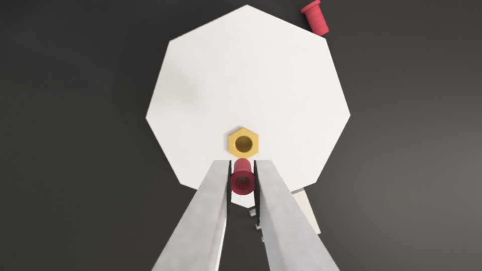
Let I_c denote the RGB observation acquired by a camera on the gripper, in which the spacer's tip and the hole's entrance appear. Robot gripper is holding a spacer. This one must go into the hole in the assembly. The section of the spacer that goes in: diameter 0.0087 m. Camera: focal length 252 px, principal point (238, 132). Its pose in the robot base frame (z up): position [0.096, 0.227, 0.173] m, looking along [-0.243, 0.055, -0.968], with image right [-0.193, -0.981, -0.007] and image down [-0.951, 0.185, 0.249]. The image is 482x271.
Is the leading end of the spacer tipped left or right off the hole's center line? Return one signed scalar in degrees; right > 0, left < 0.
0
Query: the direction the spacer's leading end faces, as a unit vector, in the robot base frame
[0.00, 0.00, -1.00]
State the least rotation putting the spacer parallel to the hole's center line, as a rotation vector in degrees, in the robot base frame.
[0, 0, 0]
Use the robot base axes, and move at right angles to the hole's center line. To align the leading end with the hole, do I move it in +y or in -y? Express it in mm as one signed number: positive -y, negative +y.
1.0
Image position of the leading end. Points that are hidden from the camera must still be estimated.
(242, 166)
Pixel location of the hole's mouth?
(243, 144)
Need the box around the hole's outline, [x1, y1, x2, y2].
[234, 136, 252, 152]
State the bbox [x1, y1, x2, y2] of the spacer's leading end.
[233, 158, 250, 174]
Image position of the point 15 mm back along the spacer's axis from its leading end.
(242, 178)
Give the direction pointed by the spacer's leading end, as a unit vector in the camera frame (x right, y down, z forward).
[0.01, -0.25, 0.97]
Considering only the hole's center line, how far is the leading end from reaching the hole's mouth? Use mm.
36.8 mm
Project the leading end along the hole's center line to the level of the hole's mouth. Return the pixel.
(241, 144)
